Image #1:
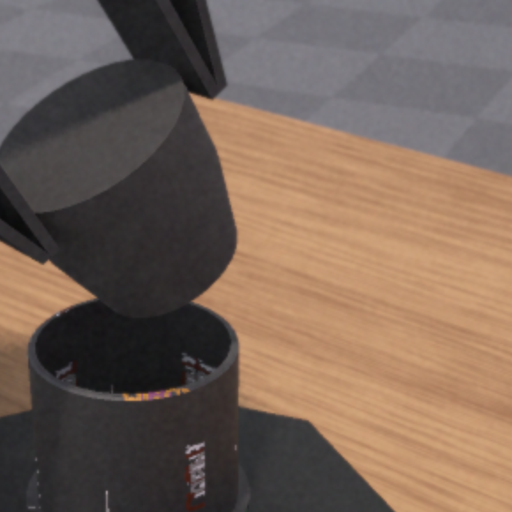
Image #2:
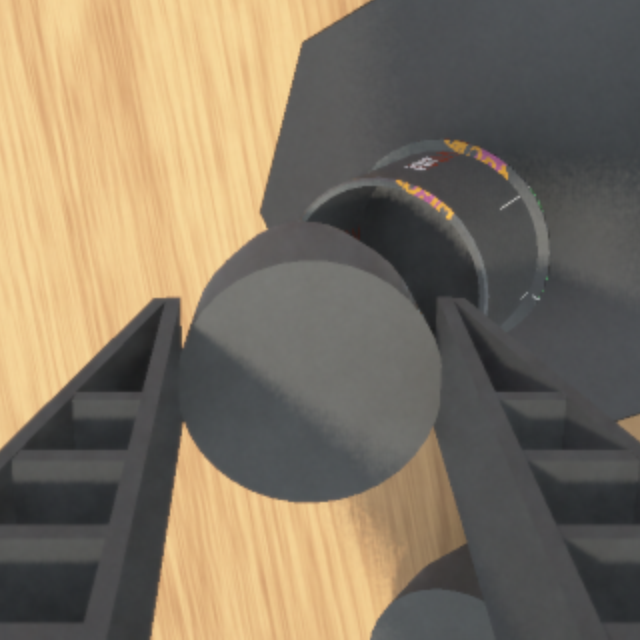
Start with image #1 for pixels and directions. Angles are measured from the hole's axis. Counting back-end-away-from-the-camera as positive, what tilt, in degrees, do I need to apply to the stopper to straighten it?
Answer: 14 degrees
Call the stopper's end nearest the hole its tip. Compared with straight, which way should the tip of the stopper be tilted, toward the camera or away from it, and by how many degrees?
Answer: Toward the camera, 14°
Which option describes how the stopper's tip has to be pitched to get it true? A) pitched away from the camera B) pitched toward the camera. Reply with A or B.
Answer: B
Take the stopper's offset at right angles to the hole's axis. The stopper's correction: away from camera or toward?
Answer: Toward the camera.
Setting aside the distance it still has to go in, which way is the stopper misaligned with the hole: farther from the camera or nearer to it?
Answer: Farther
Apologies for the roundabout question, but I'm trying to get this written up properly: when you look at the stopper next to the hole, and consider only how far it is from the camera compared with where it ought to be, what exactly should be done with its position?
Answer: Move it closer to the camera
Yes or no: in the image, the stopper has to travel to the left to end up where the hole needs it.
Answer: Yes
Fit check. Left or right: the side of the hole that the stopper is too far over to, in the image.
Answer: Right
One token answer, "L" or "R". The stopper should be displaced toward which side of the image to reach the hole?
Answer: L
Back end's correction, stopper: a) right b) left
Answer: a
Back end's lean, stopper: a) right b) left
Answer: b
